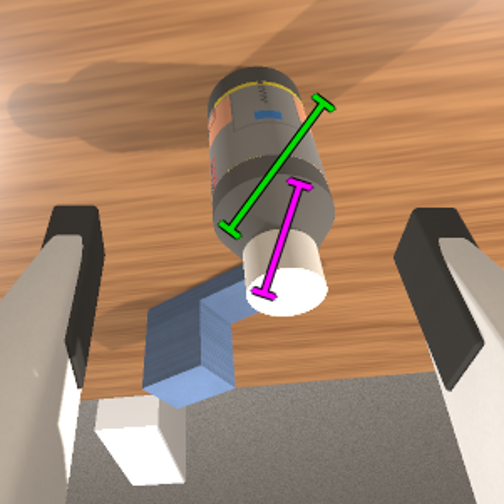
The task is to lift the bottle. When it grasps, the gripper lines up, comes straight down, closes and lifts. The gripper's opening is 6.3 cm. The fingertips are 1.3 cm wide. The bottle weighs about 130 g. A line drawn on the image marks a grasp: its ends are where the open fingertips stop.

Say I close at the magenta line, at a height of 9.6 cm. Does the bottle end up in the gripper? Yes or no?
Yes
